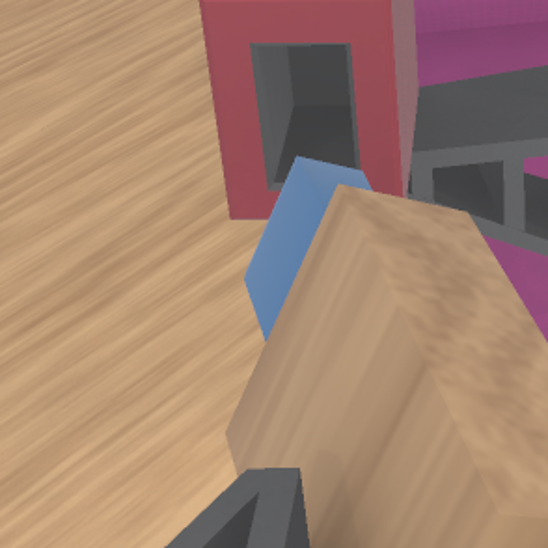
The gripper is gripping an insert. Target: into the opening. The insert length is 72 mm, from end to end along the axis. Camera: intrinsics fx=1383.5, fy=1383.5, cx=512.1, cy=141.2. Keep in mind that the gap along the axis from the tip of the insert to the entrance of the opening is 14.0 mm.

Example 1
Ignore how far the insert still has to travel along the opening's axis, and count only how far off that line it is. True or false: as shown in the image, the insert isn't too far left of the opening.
True
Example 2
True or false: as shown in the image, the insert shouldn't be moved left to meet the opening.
False
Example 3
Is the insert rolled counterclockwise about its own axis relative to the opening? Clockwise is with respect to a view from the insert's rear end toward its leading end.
No
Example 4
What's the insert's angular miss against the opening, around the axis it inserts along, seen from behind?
27 degrees clockwise
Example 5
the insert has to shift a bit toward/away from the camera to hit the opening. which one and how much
toward, 6 mm
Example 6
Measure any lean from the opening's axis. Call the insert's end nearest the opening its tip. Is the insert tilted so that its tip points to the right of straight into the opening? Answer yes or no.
no
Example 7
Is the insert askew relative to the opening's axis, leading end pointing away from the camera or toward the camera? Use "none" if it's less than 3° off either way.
Away
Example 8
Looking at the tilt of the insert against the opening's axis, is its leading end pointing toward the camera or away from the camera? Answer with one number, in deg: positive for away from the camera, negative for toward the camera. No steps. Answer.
6
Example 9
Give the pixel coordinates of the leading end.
[301, 221]
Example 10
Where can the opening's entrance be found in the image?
[307, 119]
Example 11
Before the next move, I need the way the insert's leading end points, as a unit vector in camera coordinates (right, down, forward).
[-0.35, -0.50, 0.79]
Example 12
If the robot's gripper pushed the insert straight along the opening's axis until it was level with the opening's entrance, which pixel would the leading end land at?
[314, 162]
